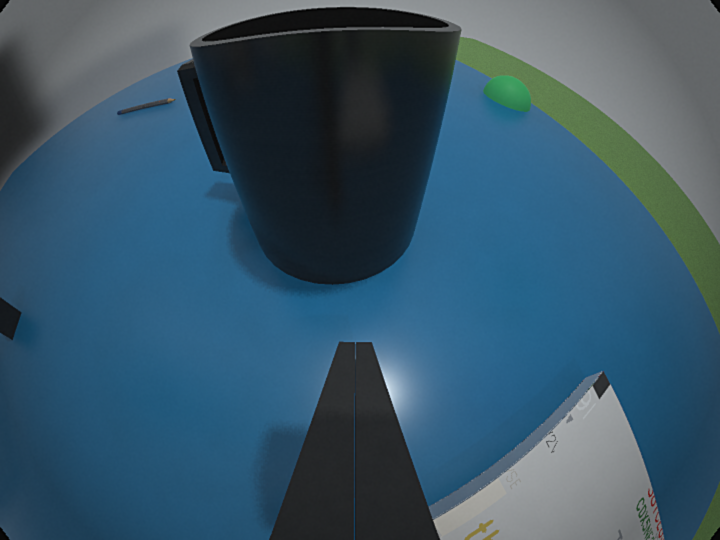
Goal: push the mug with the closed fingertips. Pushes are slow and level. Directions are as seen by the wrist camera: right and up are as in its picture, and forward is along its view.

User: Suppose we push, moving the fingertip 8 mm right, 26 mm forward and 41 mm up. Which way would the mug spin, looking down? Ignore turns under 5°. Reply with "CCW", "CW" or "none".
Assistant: CCW

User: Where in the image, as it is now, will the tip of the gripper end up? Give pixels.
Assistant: [376, 237]

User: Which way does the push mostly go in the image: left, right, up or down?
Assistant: up

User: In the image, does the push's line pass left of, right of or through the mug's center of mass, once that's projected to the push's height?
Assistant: Right of it
